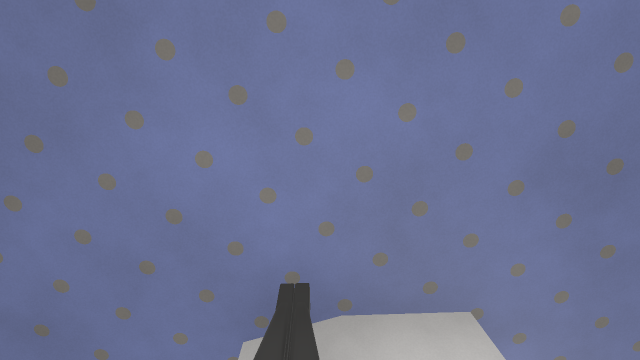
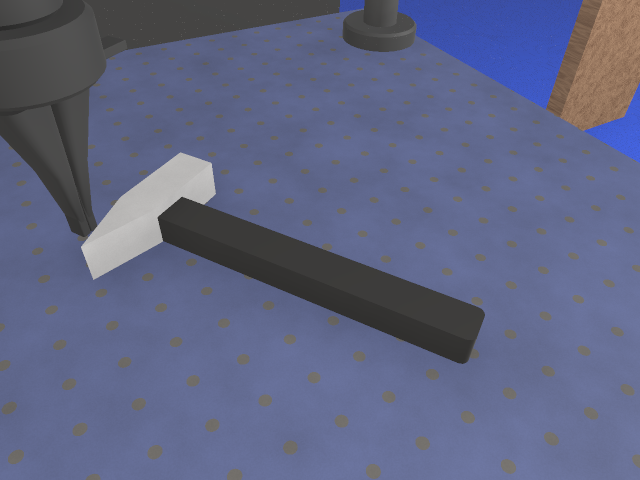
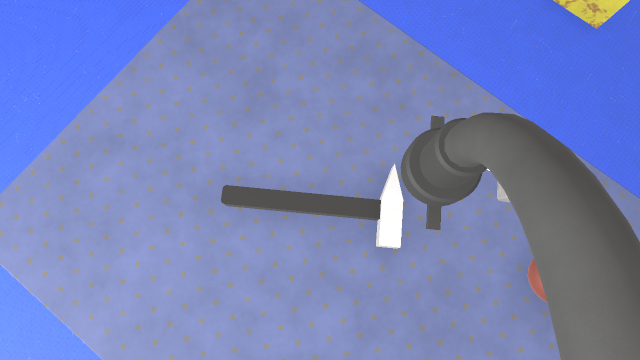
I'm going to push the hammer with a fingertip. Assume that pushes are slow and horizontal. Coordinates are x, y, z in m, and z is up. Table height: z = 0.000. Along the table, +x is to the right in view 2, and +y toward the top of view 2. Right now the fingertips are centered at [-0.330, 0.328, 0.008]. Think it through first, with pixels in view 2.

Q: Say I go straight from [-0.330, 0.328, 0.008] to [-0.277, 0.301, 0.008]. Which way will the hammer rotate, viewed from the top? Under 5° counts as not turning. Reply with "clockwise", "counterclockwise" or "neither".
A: Center of mass: [174, 212]
Path: [84, 229] to [151, 258]
Looking along the push, its line passes 0.039 m right of the center of mass.
Pushing on the right turns it counterclockwise.
Answer: counterclockwise
